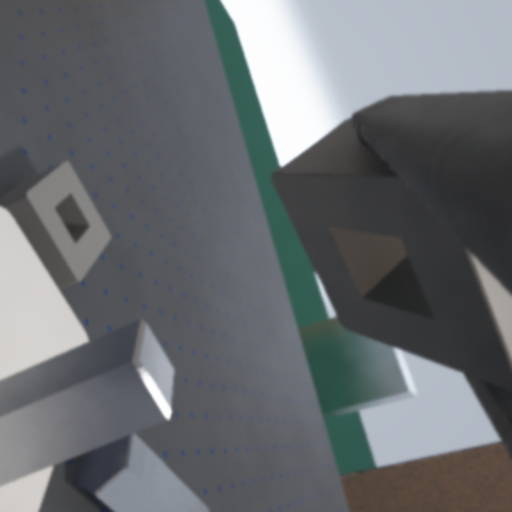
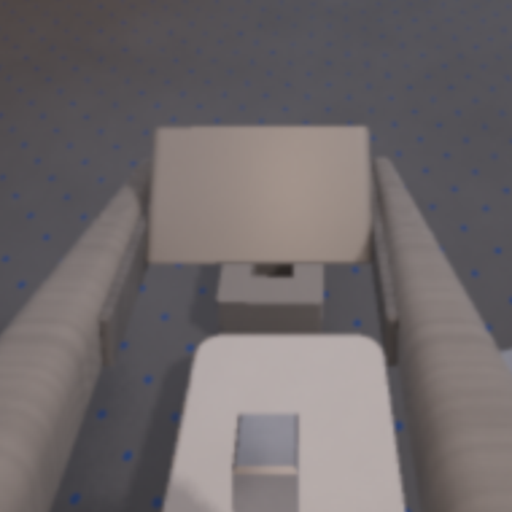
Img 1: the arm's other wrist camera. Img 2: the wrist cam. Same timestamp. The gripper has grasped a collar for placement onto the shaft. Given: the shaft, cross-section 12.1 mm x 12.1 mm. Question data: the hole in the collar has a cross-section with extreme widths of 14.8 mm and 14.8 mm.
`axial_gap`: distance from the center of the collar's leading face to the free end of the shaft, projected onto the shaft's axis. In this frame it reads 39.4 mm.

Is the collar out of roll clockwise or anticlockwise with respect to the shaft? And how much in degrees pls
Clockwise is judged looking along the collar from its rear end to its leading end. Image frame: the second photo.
0.0°
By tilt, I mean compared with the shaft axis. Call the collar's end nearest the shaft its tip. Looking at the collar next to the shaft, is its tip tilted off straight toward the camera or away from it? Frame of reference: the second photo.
Its tip is tilted off toward the camera.
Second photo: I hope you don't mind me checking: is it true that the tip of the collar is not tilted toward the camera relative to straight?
No
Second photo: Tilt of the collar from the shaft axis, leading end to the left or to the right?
Left
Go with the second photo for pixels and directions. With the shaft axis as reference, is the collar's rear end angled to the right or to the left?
Right
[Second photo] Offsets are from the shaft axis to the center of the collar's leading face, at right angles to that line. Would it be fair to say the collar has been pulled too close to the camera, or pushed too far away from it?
pushed
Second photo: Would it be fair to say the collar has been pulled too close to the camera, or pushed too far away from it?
pushed
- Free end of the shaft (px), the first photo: (157, 365)
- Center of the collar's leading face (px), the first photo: (379, 270)
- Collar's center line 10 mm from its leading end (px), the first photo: (416, 235)
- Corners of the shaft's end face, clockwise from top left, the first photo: (146, 322), (174, 369), (170, 411), (139, 360)
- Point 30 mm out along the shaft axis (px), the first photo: (324, 295)
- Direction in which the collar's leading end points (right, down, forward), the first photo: [-0.76, 0.52, -0.39]
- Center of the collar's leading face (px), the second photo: (264, 253)
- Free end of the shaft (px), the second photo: (266, 438)
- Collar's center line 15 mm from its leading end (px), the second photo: (266, 165)
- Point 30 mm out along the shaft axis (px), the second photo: (264, 302)
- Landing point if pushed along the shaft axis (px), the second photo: (267, 435)
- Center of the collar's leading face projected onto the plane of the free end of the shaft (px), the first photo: (158, 363)
